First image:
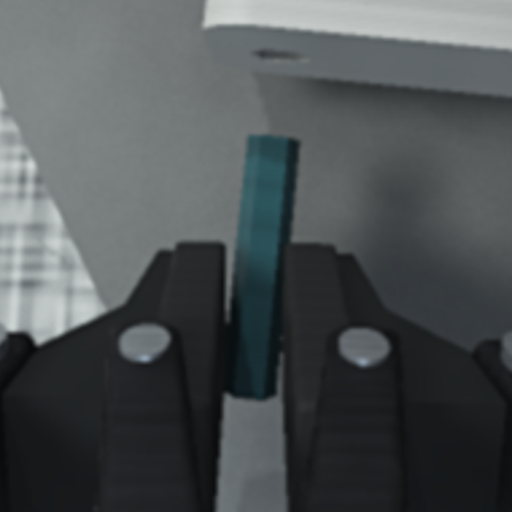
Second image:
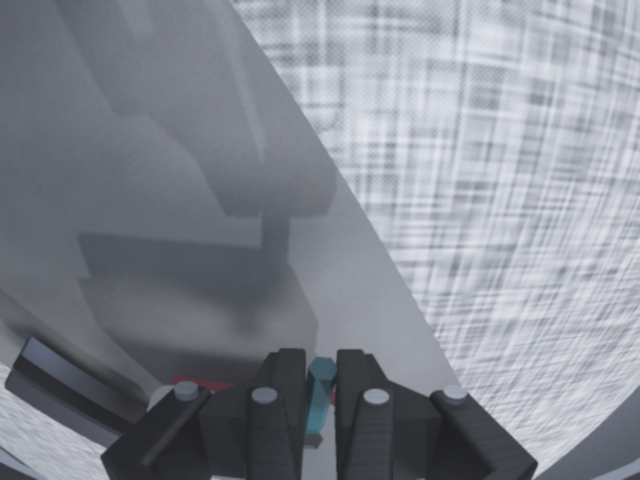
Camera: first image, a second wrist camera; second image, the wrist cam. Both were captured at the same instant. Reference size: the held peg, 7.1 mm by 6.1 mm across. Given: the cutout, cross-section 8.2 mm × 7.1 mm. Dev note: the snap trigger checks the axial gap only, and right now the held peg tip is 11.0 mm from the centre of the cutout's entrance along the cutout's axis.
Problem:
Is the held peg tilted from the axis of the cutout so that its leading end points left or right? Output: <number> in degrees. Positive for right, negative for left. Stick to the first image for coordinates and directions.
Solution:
0
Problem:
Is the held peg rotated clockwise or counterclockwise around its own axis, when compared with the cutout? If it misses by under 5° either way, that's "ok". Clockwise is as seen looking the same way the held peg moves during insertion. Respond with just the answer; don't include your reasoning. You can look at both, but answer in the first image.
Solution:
ok
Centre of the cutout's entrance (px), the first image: (279, 56)
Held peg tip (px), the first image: (274, 137)
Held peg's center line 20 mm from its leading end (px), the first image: (258, 296)
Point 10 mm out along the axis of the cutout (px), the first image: (272, 129)
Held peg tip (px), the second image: (312, 424)
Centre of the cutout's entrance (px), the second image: (310, 438)
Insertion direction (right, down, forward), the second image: [-0.09, 0.80, 0.59]
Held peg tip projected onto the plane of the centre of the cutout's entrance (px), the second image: (309, 438)
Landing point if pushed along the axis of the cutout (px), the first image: (281, 56)
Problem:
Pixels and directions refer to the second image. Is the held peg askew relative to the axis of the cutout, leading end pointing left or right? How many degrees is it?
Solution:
0°
